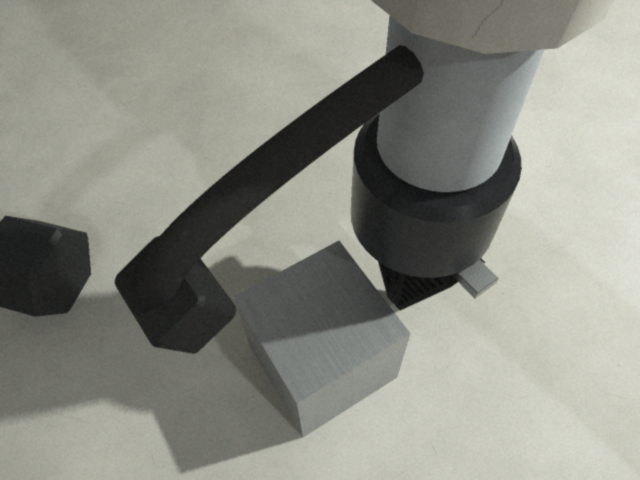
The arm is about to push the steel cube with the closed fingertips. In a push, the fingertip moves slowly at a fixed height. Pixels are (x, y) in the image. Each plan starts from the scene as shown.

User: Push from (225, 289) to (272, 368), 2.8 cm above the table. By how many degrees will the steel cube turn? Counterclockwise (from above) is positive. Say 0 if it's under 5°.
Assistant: 46

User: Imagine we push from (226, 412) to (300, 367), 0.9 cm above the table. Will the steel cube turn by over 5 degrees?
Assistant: No

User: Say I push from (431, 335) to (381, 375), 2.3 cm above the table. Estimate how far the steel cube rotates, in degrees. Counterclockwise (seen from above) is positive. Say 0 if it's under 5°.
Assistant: -15

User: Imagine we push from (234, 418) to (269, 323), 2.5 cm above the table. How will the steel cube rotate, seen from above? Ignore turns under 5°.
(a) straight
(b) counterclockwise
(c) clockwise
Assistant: c
